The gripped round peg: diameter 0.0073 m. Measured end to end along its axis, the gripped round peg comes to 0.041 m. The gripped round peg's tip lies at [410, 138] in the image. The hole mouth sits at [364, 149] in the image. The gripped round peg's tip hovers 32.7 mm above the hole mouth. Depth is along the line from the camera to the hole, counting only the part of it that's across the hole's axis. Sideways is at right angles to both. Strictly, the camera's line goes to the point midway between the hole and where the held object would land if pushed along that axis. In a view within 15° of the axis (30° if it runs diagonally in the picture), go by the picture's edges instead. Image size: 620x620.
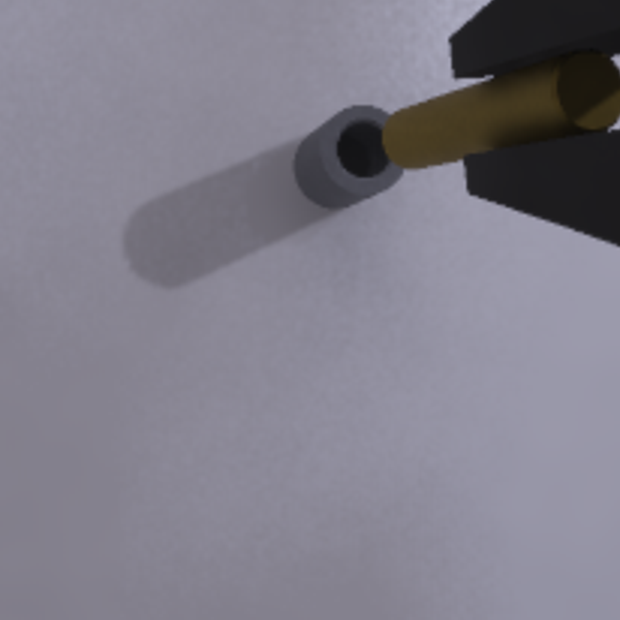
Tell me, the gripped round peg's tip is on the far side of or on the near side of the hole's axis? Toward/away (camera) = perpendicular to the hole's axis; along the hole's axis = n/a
Near side

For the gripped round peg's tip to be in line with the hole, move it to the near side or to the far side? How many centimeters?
Far side, 0.56 cm

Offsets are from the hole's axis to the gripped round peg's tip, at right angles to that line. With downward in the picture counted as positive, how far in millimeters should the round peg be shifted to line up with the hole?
-1.7 mm

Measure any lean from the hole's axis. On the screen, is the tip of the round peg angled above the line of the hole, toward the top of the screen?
Yes

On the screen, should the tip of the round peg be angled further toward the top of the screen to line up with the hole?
No

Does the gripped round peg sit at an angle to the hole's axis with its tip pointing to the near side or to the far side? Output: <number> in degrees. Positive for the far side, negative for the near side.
-1
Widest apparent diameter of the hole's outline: 57 px
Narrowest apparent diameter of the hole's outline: 53 px
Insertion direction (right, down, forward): [-0.28, 0.16, 0.95]
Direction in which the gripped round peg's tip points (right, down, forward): [-0.34, 0.09, 0.94]
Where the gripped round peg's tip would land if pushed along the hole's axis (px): [338, 178]
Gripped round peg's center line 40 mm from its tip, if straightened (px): [559, 57]
